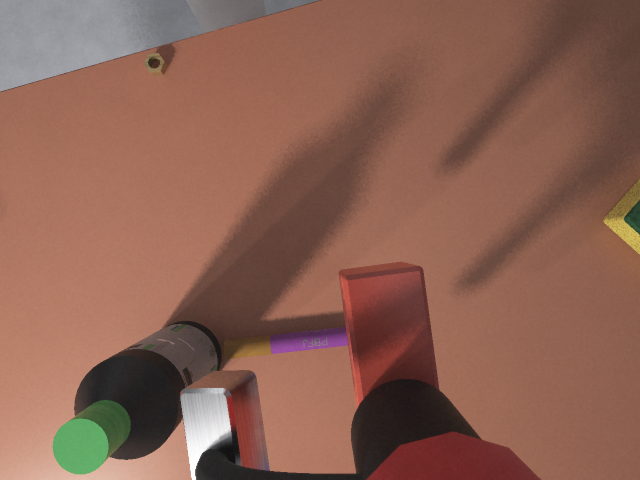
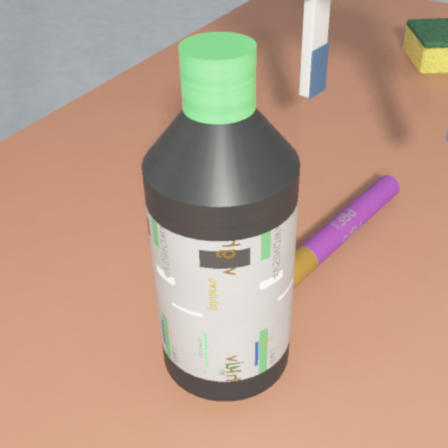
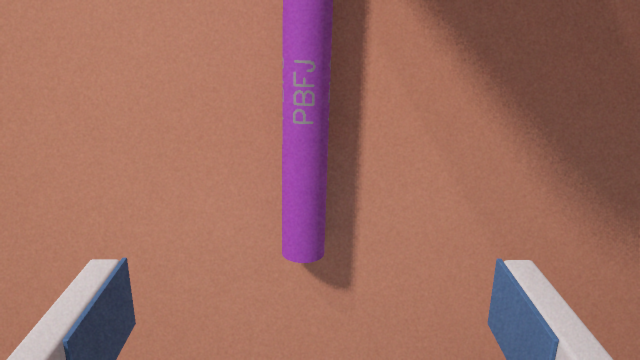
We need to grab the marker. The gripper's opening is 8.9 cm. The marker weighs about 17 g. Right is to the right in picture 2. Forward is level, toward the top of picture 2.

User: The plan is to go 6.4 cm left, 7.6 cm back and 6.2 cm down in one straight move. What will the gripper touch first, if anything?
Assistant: The bottle
